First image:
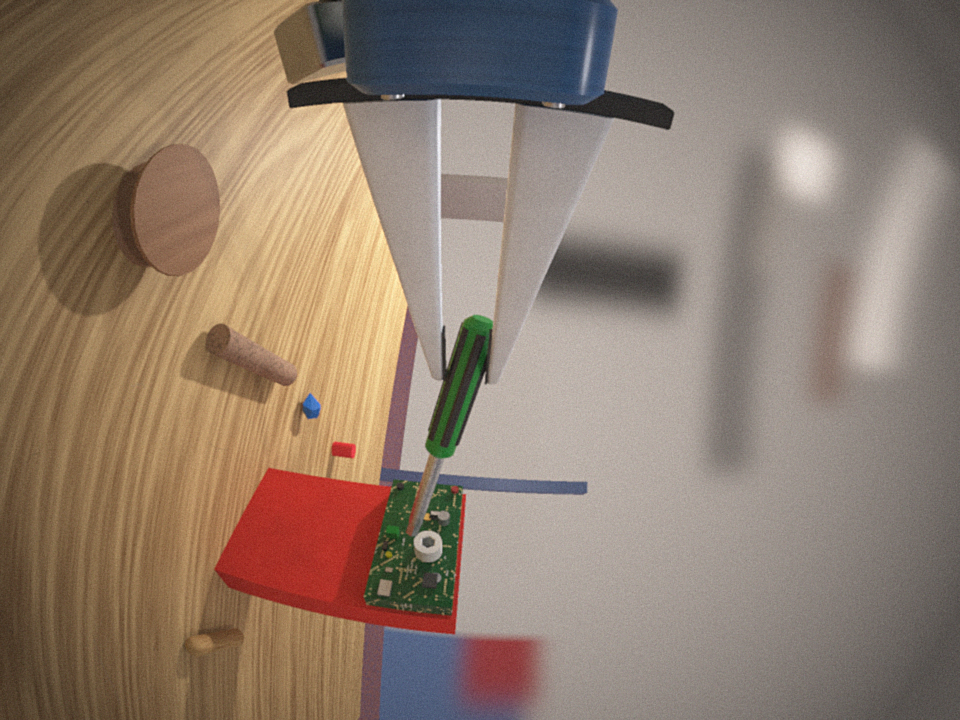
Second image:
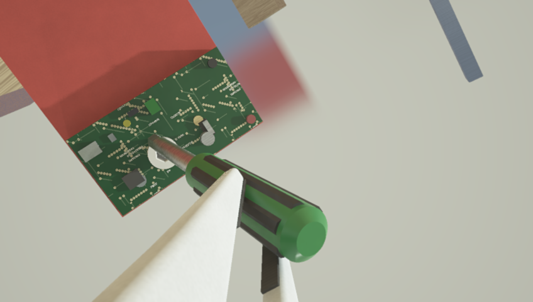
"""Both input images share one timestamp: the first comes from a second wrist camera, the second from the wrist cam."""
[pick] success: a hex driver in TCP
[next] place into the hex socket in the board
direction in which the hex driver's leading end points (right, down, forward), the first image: [-0.31, 0.89, 0.35]
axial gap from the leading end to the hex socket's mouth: 9 mm
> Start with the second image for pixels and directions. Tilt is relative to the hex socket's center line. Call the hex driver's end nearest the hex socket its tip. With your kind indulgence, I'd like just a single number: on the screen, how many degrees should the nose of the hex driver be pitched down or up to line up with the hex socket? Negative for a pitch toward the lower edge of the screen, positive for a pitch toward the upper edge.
-6.9°
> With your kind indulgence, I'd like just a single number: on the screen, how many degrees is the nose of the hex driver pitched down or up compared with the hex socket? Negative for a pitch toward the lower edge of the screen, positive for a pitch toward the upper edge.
+6.9°
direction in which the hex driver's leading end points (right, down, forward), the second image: [-0.52, -0.21, 0.83]
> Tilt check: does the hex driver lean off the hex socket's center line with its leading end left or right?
left
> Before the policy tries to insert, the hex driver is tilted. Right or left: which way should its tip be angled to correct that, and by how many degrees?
Right, 14.8 degrees
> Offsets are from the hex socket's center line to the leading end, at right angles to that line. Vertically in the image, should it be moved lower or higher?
Lower
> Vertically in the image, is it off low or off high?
High
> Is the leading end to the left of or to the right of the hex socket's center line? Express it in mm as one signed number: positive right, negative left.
-5
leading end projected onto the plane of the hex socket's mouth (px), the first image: [412, 540]
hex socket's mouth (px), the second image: [163, 153]
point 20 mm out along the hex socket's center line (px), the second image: [166, 157]
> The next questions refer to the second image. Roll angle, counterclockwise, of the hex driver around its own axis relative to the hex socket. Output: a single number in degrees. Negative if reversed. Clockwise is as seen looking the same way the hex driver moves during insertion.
0.0
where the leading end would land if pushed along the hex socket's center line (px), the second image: [153, 139]
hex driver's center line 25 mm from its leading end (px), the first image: [421, 503]
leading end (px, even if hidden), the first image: [412, 532]
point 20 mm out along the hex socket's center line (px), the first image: [426, 523]
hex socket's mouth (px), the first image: [427, 541]
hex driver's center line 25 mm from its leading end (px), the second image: [170, 150]
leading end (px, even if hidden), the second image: [154, 141]
